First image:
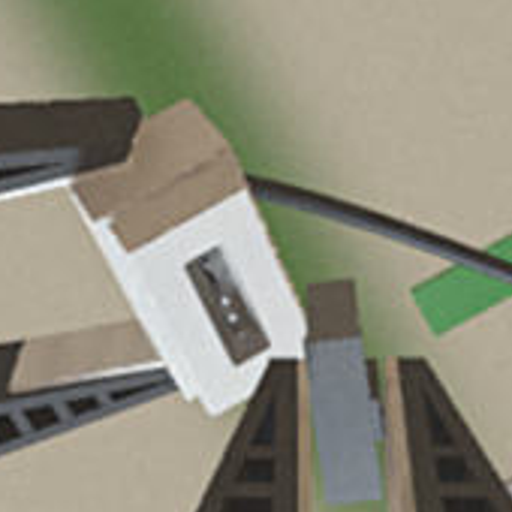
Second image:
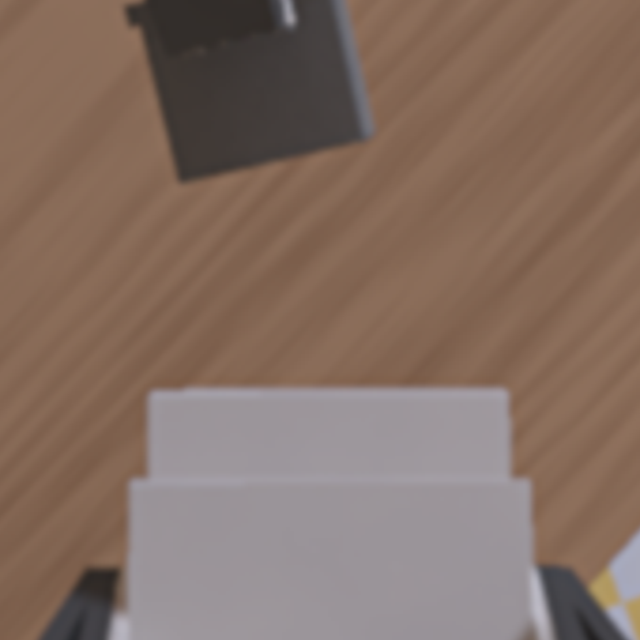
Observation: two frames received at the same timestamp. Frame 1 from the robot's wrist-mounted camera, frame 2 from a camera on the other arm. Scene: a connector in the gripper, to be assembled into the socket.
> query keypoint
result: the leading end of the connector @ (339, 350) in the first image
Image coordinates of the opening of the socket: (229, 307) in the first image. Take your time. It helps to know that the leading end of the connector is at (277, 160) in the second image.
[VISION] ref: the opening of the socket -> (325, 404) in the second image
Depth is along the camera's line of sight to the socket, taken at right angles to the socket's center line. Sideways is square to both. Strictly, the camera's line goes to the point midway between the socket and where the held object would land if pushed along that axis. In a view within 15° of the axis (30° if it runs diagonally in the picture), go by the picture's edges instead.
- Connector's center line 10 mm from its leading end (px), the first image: (342, 393)
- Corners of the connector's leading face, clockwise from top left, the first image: (305, 282), (354, 276), (372, 415), (325, 421)
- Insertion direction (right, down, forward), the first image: [-0.36, -0.51, 0.78]
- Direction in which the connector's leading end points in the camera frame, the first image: [0.03, -0.46, 0.89]
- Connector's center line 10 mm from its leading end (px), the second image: (251, 50)
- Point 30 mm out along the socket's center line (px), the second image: (324, 66)
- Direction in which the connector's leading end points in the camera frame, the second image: [0.24, 0.94, 0.24]
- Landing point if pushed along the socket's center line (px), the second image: (277, 415)
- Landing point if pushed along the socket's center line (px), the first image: (263, 257)

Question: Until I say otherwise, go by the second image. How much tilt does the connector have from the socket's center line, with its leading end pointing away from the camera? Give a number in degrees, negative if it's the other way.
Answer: 20

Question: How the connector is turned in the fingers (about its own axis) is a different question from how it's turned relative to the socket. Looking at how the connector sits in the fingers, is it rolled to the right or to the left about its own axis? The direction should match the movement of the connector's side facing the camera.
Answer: Right

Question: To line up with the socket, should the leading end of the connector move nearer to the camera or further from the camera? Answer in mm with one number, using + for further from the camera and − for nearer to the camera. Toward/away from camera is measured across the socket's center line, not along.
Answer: -6.6

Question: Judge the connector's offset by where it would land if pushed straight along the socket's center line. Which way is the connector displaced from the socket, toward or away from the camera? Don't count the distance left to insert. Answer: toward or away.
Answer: away

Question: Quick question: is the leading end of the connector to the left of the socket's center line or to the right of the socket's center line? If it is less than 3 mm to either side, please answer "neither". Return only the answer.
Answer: Left

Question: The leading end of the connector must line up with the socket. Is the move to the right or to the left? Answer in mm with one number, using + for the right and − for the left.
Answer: 4.2

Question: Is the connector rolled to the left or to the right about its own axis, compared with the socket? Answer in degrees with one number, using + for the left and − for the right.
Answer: 14

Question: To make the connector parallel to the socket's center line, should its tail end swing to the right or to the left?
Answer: Right

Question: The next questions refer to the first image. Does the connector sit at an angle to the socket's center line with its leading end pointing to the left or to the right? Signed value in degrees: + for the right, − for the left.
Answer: 16

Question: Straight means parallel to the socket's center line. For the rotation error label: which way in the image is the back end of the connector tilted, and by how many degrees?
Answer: Left, 16°
